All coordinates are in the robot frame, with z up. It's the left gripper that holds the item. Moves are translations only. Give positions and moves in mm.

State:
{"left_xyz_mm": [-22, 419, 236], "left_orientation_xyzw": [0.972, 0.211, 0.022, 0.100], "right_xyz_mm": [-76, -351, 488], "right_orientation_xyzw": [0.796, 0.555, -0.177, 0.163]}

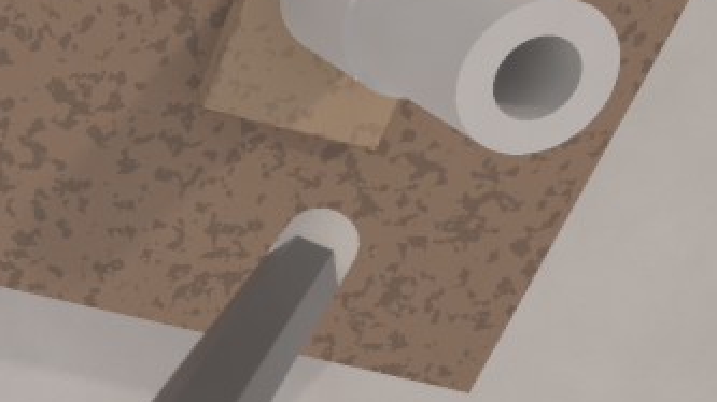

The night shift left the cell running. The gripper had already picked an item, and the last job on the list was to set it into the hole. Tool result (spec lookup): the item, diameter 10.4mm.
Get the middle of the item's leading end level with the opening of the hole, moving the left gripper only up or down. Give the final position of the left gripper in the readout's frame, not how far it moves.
[-22, 419, 225]
